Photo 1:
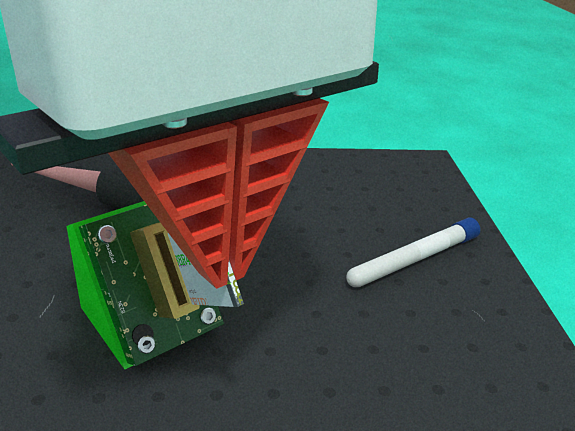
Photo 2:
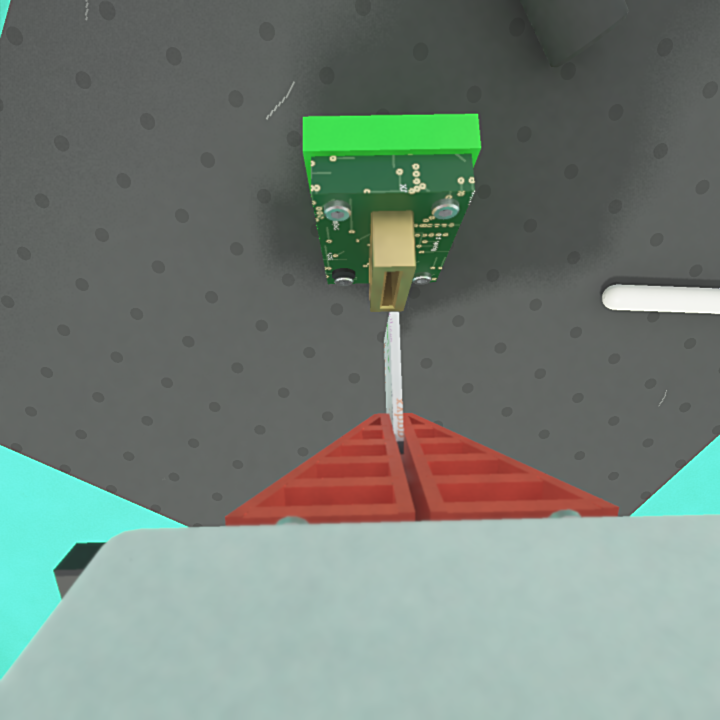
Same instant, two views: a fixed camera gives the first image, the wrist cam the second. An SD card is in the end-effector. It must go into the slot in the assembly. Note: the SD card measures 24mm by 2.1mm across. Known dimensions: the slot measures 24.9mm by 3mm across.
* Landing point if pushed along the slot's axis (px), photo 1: [171, 268]
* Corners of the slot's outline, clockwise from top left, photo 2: [387, 272], [400, 272], [392, 307], [382, 307]
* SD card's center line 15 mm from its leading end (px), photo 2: [392, 384]
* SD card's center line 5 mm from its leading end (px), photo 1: [188, 267]
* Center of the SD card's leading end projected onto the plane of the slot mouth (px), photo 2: [389, 291]
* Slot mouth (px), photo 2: [390, 291]
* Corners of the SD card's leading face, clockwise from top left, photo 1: [167, 233], [173, 231], [197, 301], [191, 304]
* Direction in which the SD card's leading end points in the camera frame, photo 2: [-0.02, -0.98, 0.21]
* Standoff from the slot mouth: 10 mm
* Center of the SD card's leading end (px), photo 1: [182, 268]
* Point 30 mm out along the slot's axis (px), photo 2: [394, 406]
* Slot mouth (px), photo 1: [172, 269]

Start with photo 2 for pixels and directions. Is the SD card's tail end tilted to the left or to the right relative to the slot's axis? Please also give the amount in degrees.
0°
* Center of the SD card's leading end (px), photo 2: [390, 326]

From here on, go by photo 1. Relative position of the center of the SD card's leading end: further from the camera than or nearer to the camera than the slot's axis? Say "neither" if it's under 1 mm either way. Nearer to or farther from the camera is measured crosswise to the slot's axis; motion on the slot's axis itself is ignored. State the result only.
neither
